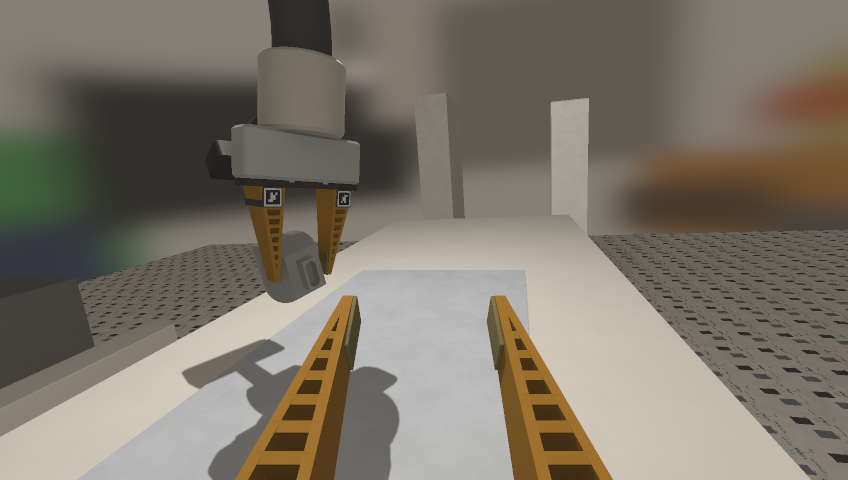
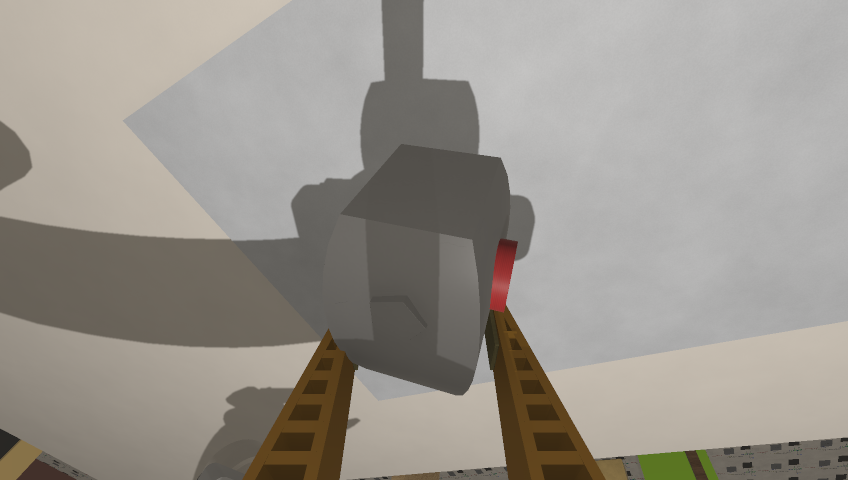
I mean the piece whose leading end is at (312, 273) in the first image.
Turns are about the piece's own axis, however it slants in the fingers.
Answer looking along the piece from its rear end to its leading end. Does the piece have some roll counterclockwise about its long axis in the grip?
no
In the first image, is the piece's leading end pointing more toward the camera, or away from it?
toward
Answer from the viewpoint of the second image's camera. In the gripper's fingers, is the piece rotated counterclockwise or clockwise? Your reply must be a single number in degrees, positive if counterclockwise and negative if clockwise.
-18
